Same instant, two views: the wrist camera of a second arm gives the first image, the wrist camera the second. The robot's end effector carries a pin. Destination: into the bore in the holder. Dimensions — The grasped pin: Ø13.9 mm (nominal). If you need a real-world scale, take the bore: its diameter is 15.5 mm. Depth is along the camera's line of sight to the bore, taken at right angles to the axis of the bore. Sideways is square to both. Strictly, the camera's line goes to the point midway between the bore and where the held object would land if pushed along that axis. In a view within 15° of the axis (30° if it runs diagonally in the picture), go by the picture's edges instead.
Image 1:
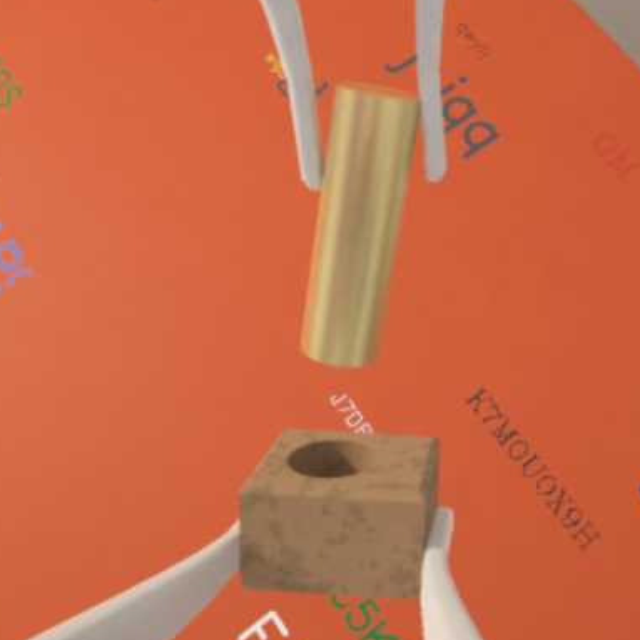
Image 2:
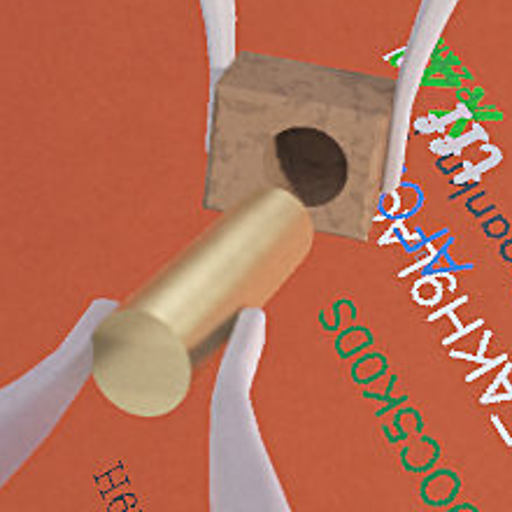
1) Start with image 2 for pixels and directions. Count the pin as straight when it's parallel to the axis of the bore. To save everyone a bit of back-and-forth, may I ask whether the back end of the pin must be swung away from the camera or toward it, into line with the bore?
Away

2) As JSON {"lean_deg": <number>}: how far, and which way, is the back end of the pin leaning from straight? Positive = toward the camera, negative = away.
{"lean_deg": 3}

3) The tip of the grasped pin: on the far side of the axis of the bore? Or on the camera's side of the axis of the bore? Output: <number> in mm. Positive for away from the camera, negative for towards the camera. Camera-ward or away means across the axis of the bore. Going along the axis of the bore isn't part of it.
2

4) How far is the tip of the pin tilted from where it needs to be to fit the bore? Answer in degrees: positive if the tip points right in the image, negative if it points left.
+10°
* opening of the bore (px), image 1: (331, 458)
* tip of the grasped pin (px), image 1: (341, 349)
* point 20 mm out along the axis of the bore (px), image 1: (332, 349)
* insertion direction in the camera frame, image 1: [-0.04, 0.98, 0.19]
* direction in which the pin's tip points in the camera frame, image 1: [-0.19, 0.94, 0.28]
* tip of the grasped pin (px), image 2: (272, 228)
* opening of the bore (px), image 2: (305, 167)
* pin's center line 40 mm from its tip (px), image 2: (158, 343)
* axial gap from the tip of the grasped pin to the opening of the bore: 20 mm
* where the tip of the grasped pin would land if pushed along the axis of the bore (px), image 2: (298, 175)
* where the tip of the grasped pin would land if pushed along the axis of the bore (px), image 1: (340, 454)

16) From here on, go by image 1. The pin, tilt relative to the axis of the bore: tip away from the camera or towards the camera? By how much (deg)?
away, 7°

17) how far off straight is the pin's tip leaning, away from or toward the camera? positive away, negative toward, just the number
+7°

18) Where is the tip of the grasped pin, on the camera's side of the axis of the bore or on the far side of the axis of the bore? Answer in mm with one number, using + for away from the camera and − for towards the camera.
2

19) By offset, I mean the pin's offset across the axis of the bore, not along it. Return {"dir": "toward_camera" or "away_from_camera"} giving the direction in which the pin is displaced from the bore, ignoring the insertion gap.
{"dir": "away_from_camera"}
